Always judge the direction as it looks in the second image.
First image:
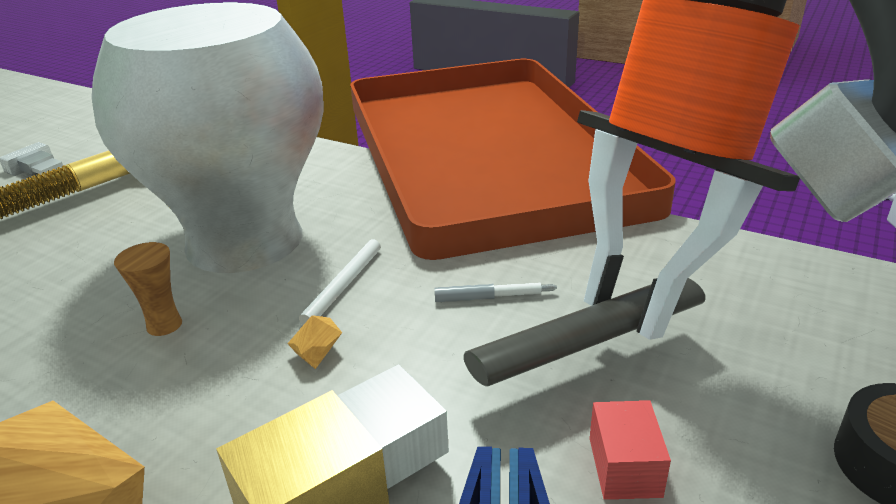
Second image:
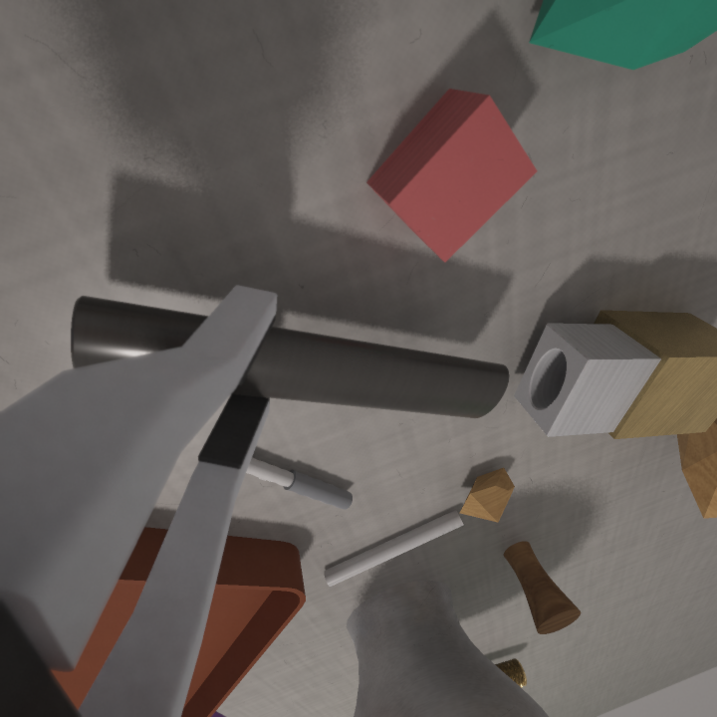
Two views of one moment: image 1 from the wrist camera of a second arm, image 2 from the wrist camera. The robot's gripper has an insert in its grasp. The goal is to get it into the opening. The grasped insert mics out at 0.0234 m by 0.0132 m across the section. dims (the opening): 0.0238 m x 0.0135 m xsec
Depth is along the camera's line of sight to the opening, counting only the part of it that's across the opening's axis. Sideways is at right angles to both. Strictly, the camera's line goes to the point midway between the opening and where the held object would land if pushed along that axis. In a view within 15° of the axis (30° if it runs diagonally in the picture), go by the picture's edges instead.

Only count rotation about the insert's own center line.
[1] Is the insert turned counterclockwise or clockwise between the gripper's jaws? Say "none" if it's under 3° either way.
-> clockwise
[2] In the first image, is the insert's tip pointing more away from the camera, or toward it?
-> toward
